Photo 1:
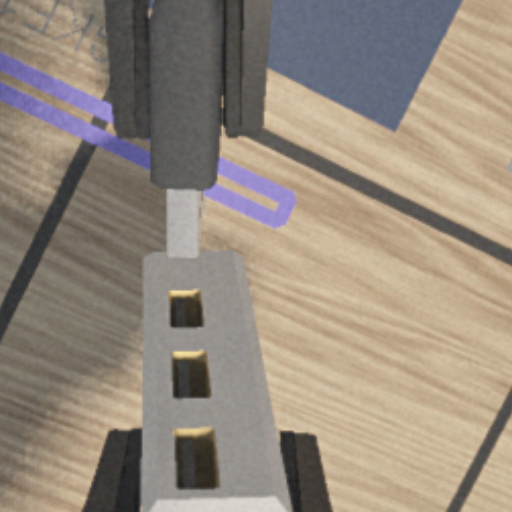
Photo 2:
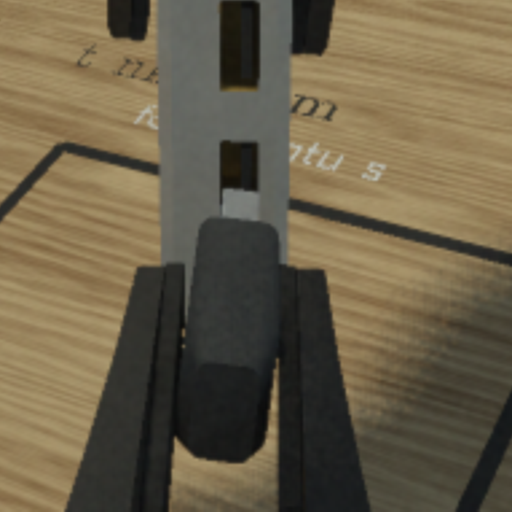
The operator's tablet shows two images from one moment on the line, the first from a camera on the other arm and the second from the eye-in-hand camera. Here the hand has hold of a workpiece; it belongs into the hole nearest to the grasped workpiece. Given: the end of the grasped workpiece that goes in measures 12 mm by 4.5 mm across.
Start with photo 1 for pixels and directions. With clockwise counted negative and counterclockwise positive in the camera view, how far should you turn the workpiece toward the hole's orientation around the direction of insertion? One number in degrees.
+6°

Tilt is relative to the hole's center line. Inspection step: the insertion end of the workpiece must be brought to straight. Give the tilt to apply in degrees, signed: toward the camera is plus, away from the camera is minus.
11°

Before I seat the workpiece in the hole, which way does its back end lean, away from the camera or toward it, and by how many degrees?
Toward the camera, by 11 degrees.

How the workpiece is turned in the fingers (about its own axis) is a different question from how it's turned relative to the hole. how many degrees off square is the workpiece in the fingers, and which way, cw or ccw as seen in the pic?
6° cw

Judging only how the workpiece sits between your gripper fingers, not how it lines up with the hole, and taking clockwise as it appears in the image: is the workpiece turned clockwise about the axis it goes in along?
Yes
